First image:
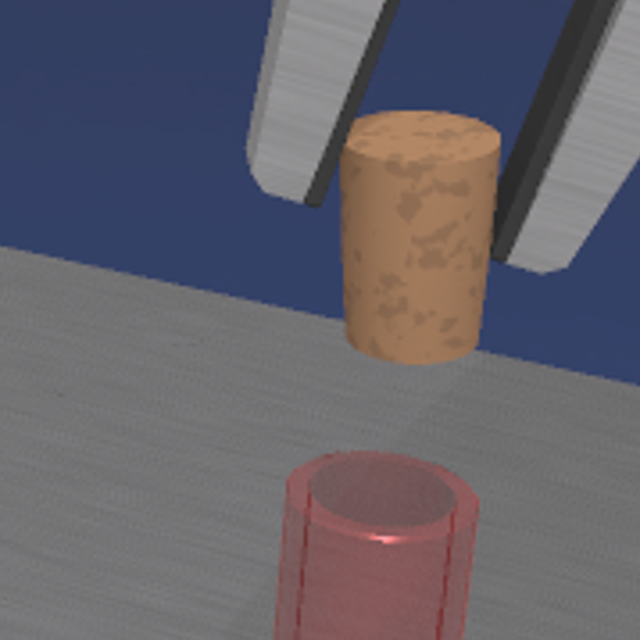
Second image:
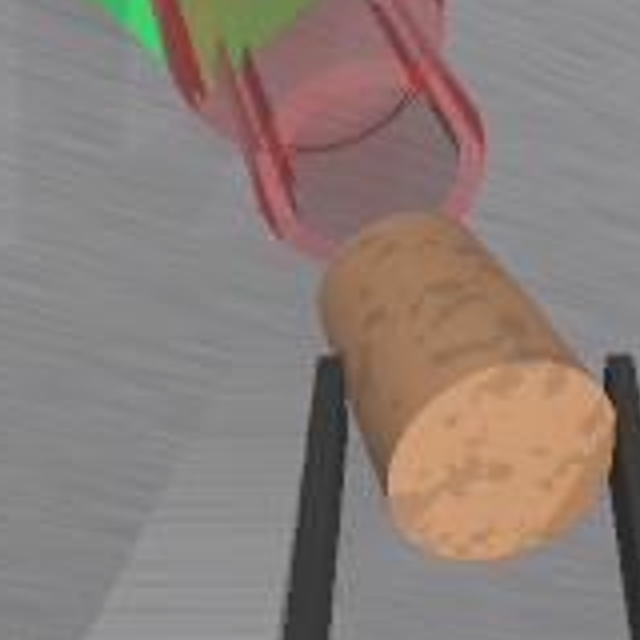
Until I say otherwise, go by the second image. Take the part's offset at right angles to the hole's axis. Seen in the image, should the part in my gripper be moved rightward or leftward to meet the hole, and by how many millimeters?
Rightward, 2 mm

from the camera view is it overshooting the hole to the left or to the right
to the left

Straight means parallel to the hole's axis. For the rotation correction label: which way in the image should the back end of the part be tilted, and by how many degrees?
Left, 4°
